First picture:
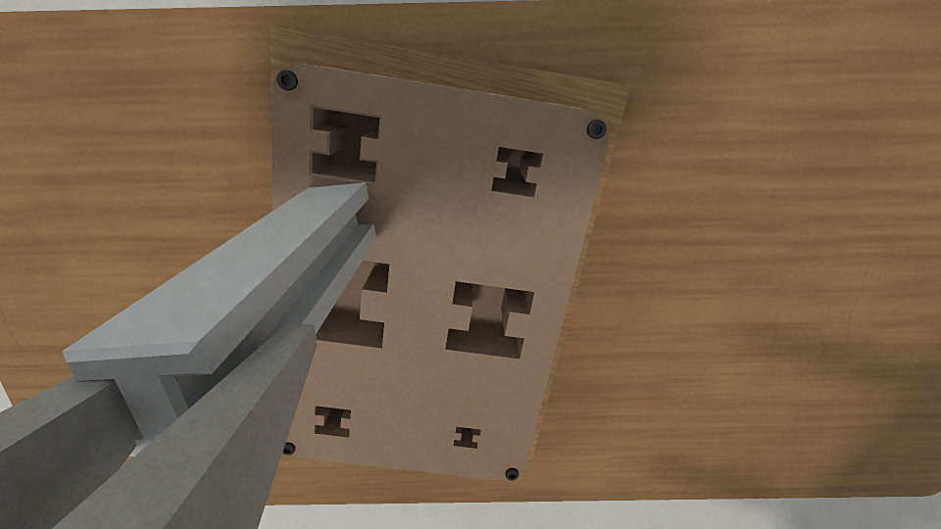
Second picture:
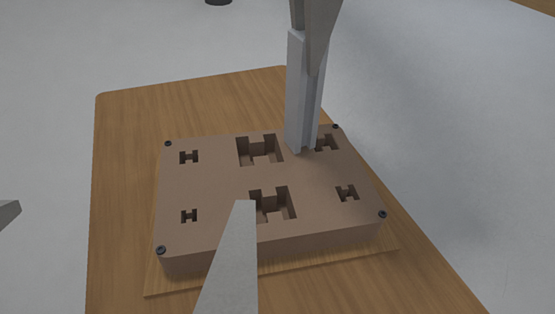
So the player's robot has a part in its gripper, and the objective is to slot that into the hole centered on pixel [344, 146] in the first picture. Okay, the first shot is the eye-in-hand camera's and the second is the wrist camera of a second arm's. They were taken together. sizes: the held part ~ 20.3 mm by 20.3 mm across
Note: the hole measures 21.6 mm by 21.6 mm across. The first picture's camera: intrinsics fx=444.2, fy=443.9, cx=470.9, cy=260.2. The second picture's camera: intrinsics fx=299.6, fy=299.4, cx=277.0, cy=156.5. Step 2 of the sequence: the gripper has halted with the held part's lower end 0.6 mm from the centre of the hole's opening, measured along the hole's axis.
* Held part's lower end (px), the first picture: [343, 212]
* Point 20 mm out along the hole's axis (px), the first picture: [326, 155]
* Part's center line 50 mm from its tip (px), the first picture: [285, 271]
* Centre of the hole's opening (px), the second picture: [323, 141]
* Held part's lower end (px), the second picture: [299, 144]
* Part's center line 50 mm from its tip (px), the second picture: [303, 96]
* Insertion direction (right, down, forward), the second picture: [-0.04, 0.70, 0.71]
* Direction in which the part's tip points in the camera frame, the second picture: [-0.01, 0.71, 0.70]
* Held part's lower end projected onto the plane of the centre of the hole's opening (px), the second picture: [299, 145]
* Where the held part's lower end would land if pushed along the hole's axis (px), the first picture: [344, 212]
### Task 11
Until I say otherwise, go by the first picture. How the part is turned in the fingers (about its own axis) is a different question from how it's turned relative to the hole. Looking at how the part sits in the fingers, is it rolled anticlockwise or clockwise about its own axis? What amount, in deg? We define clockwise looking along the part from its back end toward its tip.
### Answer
Anticlockwise, 6°
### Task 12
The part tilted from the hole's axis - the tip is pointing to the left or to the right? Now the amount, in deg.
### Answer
Right, 1°
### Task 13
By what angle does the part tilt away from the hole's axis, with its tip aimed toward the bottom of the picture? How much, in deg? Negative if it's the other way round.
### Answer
-1
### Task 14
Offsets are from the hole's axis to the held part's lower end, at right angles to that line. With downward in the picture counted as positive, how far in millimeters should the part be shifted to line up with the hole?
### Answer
-23 mm
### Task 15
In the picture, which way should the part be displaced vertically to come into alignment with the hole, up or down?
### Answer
Up
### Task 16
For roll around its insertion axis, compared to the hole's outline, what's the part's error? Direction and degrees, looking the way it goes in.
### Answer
Counterclockwise 14°
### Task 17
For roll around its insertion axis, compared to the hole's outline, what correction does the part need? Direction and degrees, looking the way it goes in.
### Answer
Clockwise 14°
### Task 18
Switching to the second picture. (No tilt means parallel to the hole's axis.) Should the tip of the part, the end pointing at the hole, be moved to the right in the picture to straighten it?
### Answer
No
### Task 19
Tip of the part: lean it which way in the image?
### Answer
Left
